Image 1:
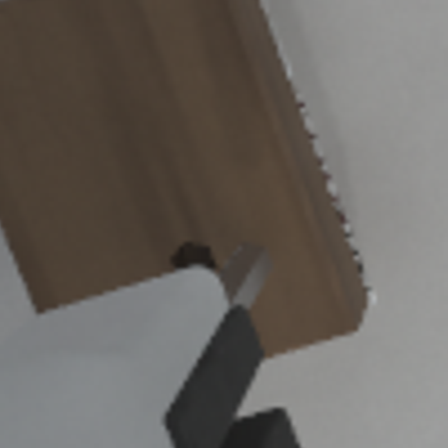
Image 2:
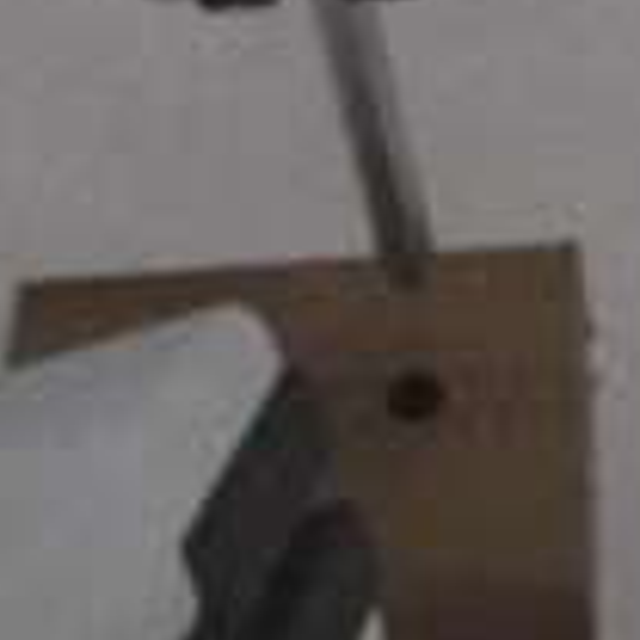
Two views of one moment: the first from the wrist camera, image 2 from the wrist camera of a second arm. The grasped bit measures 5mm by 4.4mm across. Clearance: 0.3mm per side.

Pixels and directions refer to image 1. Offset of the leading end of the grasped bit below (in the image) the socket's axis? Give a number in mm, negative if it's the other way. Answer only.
-2

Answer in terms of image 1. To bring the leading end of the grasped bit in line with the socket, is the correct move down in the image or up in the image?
down

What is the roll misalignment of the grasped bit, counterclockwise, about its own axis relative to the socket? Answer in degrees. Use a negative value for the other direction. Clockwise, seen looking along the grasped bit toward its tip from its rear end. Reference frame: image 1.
0
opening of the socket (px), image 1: x=193, y=263
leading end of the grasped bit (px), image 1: x=252, y=260
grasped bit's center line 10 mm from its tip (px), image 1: x=235, y=287
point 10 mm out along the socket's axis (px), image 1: x=175, y=289
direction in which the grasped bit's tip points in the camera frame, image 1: [0.00, -0.25, 0.97]
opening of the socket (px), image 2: x=414, y=395
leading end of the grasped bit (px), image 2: x=410, y=273
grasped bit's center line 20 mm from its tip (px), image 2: x=374, y=132
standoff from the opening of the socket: 6 mm
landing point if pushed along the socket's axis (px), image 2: x=420, y=313
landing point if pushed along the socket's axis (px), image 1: x=261, y=245

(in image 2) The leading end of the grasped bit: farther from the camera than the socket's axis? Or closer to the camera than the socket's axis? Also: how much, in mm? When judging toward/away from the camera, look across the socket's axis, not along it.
8 mm farther

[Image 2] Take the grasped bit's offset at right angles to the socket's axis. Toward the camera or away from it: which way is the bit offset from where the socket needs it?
Away
